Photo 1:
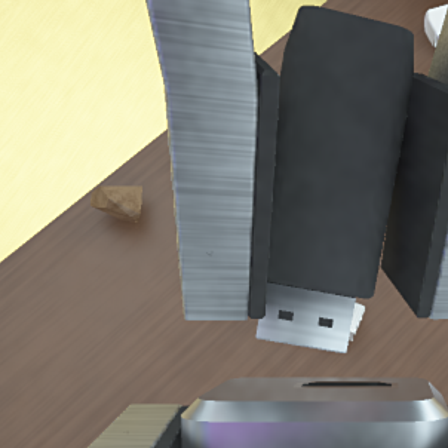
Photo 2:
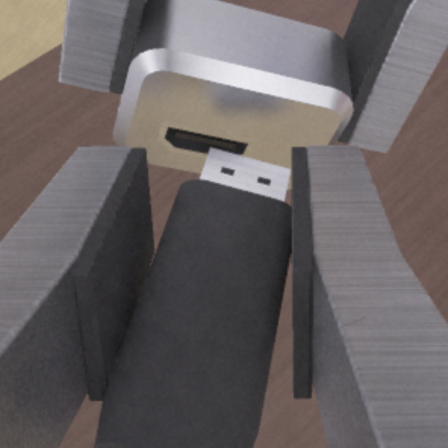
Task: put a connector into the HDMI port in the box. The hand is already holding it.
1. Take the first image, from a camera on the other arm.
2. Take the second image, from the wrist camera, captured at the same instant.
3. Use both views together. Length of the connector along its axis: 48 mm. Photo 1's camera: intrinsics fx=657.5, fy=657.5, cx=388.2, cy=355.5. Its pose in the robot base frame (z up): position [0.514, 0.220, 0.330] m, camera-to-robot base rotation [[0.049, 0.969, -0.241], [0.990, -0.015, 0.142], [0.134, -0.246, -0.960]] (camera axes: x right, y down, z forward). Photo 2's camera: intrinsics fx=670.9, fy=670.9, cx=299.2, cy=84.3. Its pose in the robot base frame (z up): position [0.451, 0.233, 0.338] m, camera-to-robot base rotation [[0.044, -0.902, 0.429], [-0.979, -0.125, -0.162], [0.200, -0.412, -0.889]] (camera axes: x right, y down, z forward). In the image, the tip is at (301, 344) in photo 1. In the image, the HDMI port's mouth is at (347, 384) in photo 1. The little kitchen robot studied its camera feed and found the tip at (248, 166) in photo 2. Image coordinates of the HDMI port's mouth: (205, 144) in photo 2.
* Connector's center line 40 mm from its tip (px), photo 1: (346, 84)
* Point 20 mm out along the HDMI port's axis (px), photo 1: (346, 263)
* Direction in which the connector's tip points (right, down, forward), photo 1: [-0.18, 0.98, 0.12]
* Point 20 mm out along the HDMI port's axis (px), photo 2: (196, 240)
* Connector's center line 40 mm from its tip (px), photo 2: (185, 398)
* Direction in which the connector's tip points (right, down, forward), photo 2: [0.14, -0.64, 0.76]
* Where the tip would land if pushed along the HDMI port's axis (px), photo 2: (249, 134)
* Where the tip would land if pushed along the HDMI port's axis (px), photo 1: (302, 389)

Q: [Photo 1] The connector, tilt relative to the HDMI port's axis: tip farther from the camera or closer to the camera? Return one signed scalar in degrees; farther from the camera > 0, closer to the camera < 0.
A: 2

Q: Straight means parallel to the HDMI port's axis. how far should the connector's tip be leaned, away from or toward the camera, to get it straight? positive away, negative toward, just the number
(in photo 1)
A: -2°

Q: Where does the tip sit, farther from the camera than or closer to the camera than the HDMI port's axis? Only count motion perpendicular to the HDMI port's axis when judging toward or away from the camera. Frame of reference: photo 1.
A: Closer

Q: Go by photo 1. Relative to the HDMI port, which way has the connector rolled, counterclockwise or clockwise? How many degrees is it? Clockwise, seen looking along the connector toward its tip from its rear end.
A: Counterclockwise, 7°

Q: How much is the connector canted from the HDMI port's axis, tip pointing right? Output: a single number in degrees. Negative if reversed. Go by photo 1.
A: -10

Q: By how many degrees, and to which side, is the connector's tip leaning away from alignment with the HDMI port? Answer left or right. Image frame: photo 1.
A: 10 degrees, left

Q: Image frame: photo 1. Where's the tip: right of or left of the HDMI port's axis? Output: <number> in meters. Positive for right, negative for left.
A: -0.0073

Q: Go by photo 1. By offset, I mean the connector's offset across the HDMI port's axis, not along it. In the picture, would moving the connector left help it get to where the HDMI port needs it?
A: No
